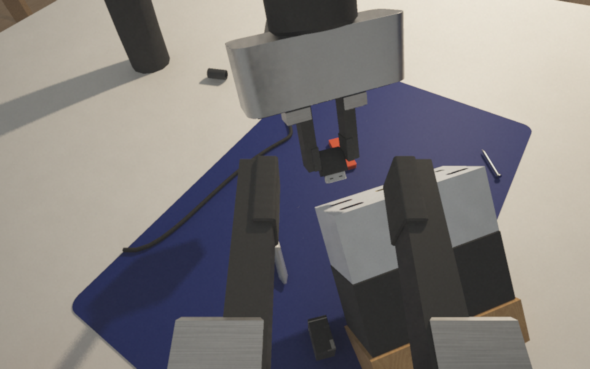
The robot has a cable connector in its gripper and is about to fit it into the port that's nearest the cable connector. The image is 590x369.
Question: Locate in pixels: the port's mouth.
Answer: (341, 202)
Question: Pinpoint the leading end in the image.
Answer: (336, 181)
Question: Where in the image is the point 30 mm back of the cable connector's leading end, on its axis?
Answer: (328, 149)
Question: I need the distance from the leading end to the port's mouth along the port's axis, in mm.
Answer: 20 mm
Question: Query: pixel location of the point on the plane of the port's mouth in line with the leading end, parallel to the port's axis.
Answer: (342, 202)
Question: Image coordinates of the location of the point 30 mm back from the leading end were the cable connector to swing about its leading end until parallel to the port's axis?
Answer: (327, 149)
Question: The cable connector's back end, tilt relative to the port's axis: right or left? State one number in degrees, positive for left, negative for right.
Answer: -0.8
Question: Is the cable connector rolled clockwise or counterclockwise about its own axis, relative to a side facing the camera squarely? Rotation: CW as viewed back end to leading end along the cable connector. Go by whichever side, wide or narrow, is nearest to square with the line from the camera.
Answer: counterclockwise
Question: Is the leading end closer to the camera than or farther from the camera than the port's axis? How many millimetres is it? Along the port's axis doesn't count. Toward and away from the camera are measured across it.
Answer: Can't tell exactly from this view: probably between 3 mm closer and 18 mm farther. A closer look or another angle would help.
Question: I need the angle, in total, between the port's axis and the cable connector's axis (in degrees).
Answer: 5.9 degrees
